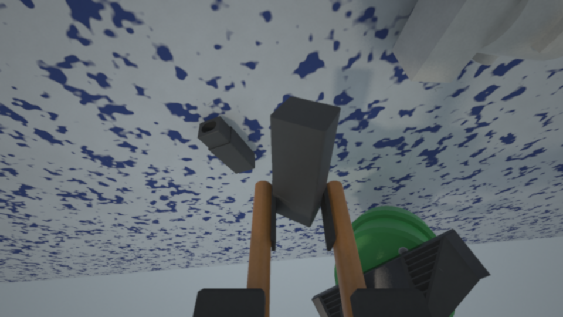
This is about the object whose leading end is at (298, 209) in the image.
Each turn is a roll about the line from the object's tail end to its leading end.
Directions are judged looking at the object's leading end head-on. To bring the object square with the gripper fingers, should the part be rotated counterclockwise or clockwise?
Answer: Clockwise

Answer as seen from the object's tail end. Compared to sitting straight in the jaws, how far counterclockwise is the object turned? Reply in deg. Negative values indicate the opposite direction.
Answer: -28

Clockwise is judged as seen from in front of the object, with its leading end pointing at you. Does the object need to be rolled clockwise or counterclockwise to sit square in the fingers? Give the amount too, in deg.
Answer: 28° clockwise
